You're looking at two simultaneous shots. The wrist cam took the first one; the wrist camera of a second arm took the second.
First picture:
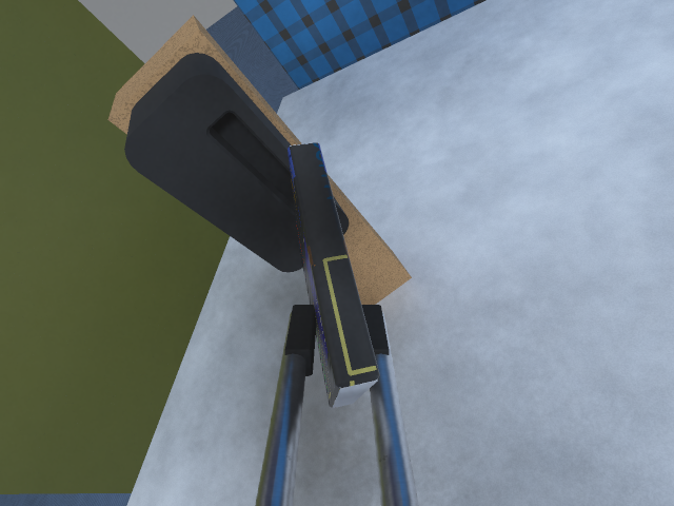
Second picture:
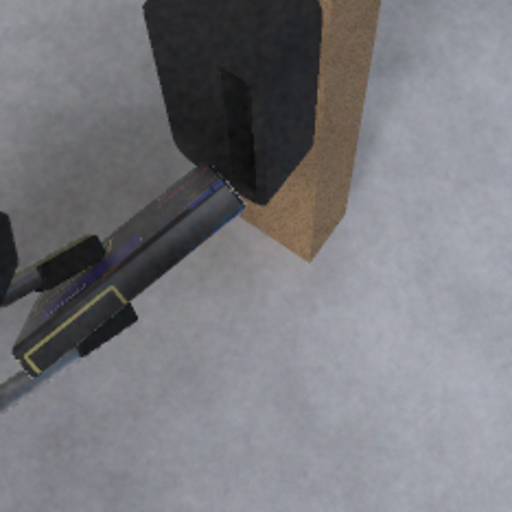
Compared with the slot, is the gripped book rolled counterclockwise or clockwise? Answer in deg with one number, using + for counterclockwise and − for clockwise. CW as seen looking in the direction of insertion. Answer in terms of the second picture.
-30
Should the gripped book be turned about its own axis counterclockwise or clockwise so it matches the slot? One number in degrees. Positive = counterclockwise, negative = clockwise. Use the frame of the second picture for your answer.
30
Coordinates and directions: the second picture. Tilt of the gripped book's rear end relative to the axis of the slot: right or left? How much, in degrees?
left, 11°
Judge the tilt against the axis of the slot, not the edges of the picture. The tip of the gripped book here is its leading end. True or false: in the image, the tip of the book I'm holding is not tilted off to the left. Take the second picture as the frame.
True
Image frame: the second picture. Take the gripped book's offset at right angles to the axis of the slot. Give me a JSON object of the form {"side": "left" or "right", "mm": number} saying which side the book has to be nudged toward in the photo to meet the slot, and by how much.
{"side": "left", "mm": 6.1}
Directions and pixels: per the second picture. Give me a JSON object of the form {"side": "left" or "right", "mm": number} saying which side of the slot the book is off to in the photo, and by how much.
{"side": "right", "mm": 6.1}
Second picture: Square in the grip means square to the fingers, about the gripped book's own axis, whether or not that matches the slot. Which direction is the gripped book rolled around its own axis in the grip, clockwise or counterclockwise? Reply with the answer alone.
clockwise
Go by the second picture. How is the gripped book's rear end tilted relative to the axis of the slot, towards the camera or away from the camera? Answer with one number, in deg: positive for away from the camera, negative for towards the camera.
18
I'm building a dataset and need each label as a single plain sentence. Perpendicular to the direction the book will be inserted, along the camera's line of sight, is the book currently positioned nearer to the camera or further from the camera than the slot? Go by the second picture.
It is positioned further from the camera.
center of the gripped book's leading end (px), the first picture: x=307, y=206
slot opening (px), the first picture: x=282, y=184
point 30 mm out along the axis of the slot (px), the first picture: x=300, y=220
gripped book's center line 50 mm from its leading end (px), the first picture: x=329, y=308
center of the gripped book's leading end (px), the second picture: x=223, y=179
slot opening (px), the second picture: x=238, y=137
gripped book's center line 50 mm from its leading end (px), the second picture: x=114, y=267
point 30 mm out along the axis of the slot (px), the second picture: x=186, y=197
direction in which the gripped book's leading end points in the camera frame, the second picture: [0.78, -0.62, 0.13]
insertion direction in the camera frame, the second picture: [0.58, -0.68, 0.44]
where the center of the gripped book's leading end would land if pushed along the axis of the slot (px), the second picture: x=246, y=152
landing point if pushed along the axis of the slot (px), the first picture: x=298, y=190
